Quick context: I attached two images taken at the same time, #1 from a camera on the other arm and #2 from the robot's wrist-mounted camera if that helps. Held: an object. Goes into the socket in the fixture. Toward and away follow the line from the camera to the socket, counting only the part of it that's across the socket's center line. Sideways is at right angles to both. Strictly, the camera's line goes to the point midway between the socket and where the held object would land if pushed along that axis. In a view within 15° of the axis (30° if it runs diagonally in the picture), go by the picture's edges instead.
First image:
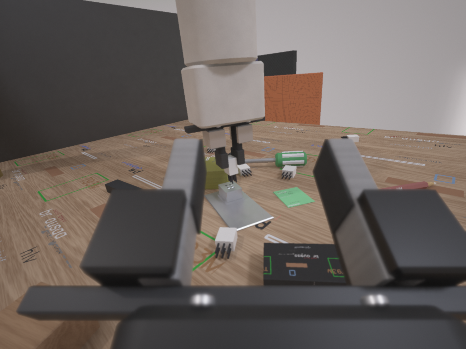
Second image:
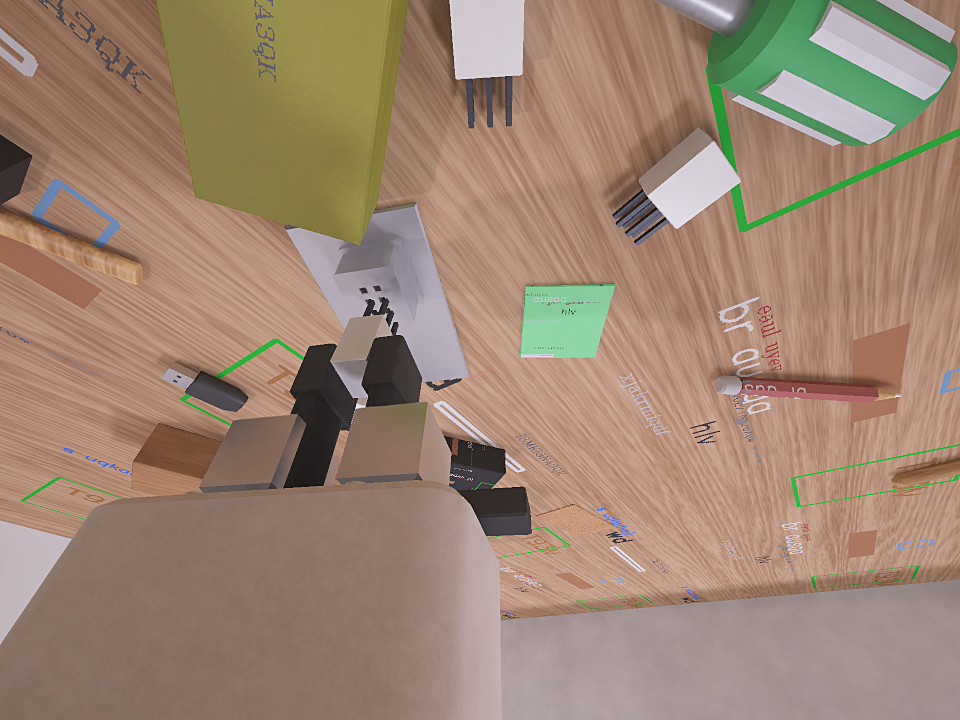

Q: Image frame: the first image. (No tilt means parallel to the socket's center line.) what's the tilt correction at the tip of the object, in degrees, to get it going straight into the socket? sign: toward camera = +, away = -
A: -2°

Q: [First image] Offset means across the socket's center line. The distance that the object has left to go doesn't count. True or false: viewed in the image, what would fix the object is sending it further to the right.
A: False

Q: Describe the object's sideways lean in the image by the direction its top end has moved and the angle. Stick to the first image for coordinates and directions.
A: Left, 3°

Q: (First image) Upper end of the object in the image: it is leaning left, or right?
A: left

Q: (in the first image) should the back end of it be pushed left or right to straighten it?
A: right
